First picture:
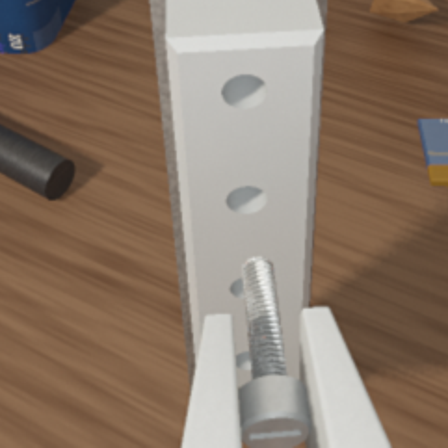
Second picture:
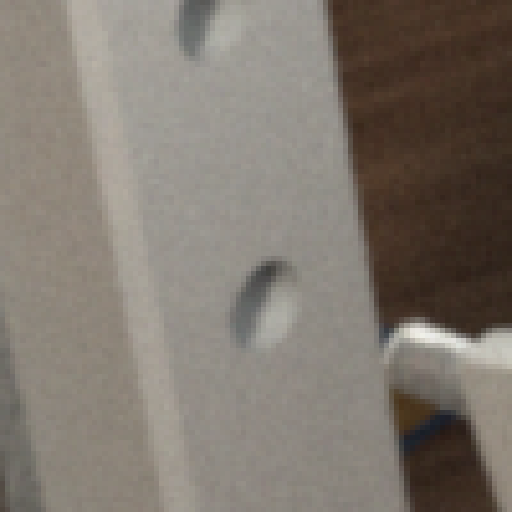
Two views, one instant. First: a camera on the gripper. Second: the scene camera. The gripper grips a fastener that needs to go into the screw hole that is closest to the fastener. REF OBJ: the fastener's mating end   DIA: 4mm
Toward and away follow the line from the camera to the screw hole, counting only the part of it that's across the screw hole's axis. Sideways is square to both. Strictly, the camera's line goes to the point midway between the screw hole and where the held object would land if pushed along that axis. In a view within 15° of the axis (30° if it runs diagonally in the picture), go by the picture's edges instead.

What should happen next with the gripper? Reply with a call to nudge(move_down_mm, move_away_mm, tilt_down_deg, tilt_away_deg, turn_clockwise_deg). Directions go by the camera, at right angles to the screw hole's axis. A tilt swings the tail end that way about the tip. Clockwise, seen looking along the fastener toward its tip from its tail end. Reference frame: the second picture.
nudge(0.4, -0.5, 0, 0, 0)

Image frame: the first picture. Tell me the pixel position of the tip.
(257, 266)

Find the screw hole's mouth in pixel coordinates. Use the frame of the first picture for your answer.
(246, 200)

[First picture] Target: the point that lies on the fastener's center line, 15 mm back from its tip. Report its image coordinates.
(270, 390)

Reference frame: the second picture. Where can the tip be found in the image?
(405, 353)

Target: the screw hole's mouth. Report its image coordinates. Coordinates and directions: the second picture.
(265, 306)

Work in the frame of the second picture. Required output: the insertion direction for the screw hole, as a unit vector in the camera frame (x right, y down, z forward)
[-0.82, -0.19, 0.55]

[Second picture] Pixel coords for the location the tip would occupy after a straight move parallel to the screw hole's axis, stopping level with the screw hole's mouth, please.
(272, 302)

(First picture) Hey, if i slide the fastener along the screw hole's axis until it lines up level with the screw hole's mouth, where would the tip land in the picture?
(251, 200)

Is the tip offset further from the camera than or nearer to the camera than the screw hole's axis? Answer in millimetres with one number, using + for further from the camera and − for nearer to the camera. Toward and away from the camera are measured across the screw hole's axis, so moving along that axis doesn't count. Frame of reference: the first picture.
0
